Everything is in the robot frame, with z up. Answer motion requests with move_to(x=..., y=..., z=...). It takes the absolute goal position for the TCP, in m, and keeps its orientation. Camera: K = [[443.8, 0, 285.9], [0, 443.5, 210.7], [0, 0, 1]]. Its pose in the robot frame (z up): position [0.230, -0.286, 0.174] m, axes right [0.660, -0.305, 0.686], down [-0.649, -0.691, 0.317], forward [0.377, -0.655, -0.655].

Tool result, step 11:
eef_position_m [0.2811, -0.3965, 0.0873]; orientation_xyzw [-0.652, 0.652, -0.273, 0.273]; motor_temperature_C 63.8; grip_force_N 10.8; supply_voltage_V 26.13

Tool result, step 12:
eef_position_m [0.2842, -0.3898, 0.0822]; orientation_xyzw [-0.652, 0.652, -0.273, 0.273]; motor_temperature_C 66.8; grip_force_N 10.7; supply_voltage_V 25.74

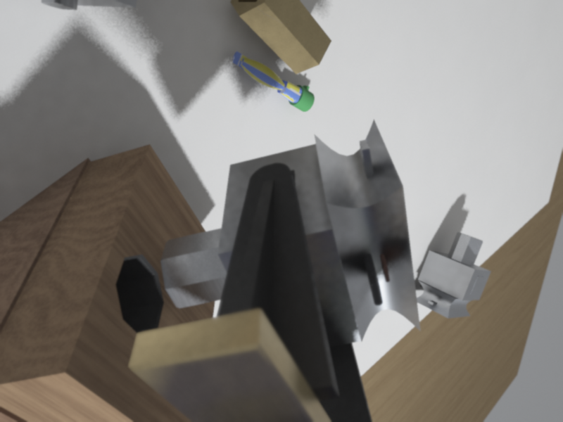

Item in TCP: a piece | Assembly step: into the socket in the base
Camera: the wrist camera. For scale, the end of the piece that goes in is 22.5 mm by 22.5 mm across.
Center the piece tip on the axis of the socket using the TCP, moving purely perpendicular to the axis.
move_to(x=0.2769, y=-0.3845, z=0.0894)

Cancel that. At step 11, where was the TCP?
[0.2811, -0.3965, 0.0873]
